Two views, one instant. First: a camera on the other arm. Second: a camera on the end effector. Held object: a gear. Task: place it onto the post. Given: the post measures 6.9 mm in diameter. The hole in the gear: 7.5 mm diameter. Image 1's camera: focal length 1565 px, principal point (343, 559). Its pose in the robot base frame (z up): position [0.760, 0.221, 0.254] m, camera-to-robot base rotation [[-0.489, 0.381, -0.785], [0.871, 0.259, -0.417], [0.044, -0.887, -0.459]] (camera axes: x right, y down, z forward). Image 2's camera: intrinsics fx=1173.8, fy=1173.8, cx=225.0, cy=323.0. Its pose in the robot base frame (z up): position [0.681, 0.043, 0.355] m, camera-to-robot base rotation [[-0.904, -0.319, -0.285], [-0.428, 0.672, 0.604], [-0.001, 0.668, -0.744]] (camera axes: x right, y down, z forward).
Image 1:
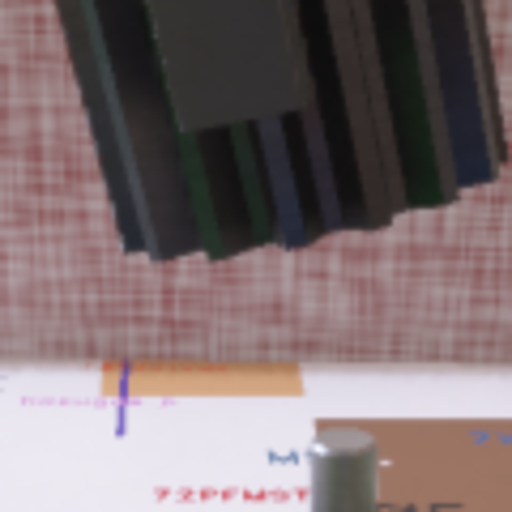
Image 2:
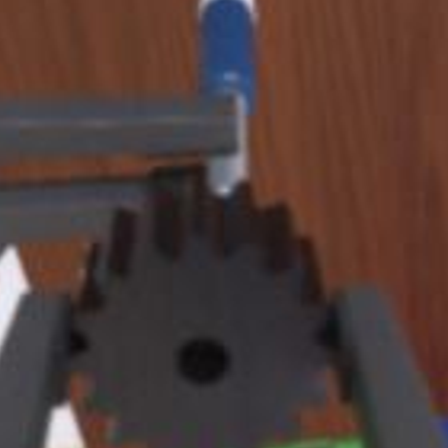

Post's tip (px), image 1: (343, 439)
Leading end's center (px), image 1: (313, 199)
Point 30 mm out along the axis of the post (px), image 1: (343, 142)
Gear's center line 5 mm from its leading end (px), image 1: (301, 145)
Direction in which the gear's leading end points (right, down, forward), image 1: [0.21, 0.89, 0.41]
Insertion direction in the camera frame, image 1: [0.00, 0.89, 0.46]
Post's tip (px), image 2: (226, 206)
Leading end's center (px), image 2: (202, 285)
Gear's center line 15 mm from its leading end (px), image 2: (202, 331)
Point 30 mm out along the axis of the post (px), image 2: (226, 317)
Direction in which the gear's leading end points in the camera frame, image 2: [-0.02, -0.46, 0.89]
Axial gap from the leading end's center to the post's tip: 25.5 mm
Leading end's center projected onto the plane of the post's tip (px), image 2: (204, 194)
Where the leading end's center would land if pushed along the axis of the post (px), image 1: (315, 453)
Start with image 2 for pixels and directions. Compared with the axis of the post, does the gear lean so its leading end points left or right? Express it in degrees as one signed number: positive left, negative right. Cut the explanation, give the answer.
1.2
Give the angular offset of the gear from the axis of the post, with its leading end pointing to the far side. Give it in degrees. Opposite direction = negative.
12.0
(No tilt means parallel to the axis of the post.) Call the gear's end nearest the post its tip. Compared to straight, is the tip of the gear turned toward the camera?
No
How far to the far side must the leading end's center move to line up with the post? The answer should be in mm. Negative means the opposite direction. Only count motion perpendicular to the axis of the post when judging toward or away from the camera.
2.5
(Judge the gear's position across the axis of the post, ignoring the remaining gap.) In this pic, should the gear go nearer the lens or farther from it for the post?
Farther
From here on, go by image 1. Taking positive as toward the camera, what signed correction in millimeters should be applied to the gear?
-3.6 mm
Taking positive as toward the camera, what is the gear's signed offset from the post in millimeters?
+3.6 mm
